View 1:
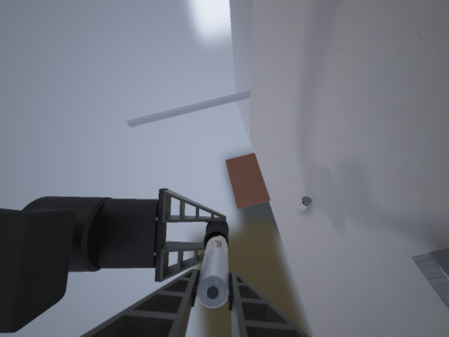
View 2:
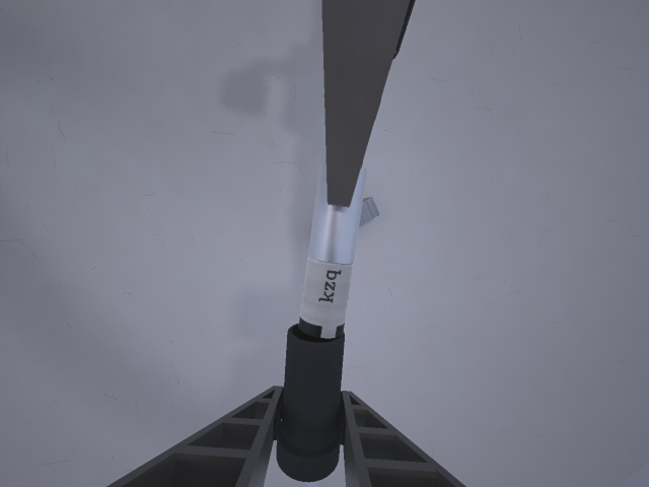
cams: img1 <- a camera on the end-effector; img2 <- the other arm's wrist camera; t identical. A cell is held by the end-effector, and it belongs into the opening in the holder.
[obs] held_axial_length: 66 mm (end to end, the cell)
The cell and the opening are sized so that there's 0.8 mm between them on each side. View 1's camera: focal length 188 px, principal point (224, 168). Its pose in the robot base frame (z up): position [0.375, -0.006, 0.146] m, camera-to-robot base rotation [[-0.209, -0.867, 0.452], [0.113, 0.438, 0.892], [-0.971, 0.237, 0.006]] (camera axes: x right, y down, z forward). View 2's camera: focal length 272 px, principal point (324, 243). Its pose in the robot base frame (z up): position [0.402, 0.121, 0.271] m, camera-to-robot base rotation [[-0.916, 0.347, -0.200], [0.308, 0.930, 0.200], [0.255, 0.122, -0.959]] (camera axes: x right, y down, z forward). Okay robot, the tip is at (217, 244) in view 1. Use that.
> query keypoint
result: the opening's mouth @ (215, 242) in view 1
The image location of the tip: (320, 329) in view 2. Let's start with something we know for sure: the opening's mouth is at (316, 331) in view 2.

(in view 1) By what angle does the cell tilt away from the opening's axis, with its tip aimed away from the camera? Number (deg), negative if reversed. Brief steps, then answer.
If it were straight, the cell would be seen about 18° from end-on
It's seen about 22° from end-on
Its tail end leans 22 - 18 = 4° further from the camera, so its tip points nearer to the camera
Answer: -4
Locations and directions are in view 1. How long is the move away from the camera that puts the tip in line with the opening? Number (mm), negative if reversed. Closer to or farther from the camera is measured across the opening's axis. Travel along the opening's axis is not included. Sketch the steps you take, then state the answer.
View 1: tip at (217, 244), opening at (215, 242)
View 2: tip at (320, 329), opening at (316, 331)
Let g be the gap along the axis, d the offset away from view 1's camera, and s the offset to the right in view 1
s ≈ 1.3 mm
In view 1 it looks 1.8 mm out along the axis: 0.3 g + 0.95 d - 0.01 s = 1.8
In view 2 it looks 1.1 mm out along the axis: 0.93 g - 0.03 d + 0.38 s = 1.1
Solving: g = 0.7 mm, d = 1.7 mm
Answer: -1.7
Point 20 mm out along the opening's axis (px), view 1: (215, 250)
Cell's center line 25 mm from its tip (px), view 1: (216, 258)
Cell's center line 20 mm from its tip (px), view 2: (327, 280)
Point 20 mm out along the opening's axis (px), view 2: (319, 282)
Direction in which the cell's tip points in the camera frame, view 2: [-0.14, 0.99, 0.08]
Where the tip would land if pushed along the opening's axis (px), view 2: (320, 330)
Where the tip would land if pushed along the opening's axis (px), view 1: (217, 244)
